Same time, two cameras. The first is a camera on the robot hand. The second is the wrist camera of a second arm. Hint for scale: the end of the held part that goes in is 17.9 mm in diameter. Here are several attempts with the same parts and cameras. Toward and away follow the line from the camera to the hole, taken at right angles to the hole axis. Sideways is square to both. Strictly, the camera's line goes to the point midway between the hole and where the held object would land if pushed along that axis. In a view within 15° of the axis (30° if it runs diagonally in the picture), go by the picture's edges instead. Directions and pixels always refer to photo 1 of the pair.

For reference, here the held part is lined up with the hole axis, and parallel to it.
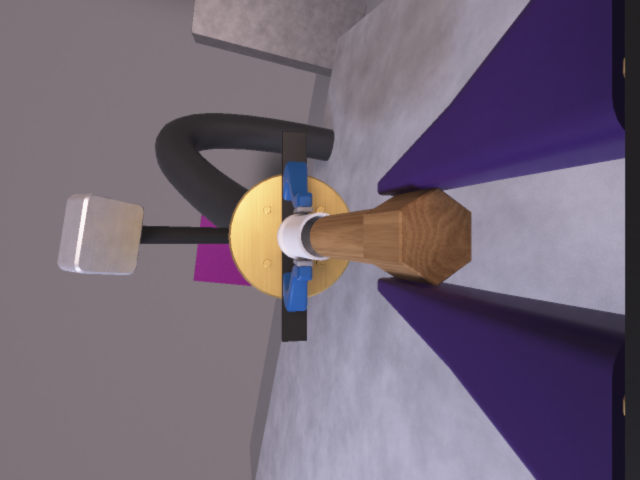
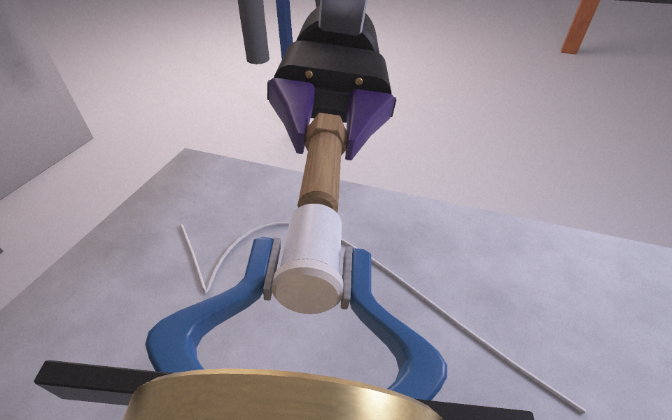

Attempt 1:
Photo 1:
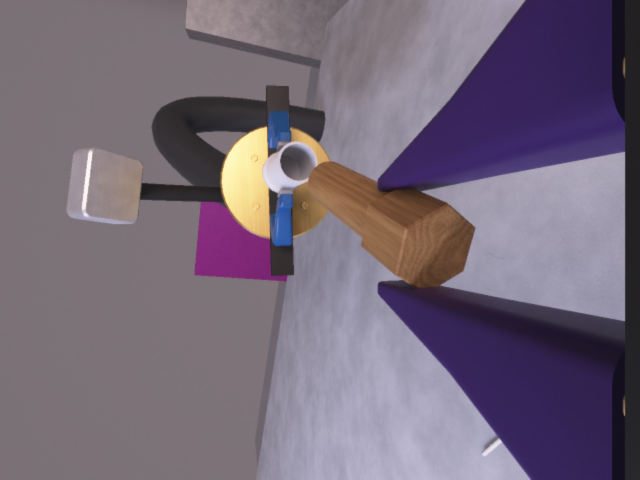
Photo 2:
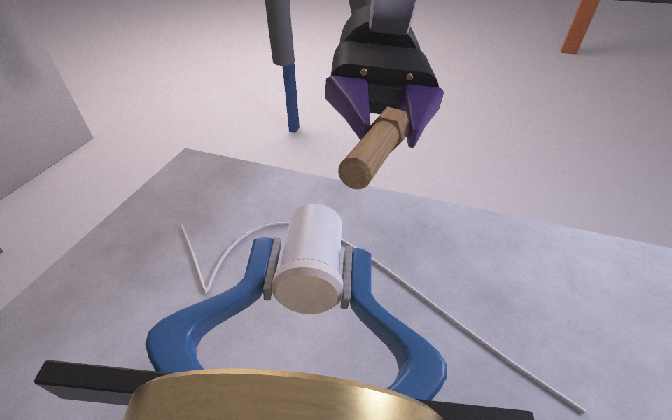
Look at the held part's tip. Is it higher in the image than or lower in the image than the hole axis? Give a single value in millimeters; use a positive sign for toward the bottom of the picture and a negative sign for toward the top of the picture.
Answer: +13.9
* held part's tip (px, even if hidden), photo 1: (326, 181)
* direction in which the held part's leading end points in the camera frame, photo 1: [-0.35, -0.35, 0.87]
